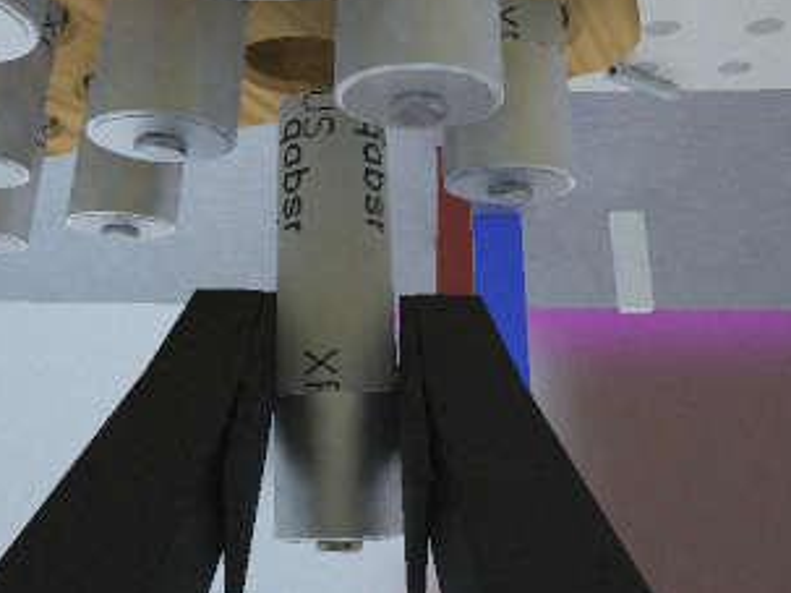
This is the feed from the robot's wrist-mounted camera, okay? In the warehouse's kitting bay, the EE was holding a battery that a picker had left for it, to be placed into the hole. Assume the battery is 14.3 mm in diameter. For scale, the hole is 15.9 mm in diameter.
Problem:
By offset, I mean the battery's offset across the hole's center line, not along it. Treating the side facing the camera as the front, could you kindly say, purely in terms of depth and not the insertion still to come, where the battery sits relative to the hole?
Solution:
Behind it

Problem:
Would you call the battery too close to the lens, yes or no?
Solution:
No

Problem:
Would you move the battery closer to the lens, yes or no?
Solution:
Yes

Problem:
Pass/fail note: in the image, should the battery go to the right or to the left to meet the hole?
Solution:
To the left

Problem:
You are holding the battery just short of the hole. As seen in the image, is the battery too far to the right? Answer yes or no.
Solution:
Yes

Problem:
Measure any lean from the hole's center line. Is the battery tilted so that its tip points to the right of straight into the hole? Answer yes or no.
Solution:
no

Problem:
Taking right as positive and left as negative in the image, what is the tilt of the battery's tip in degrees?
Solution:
-3°
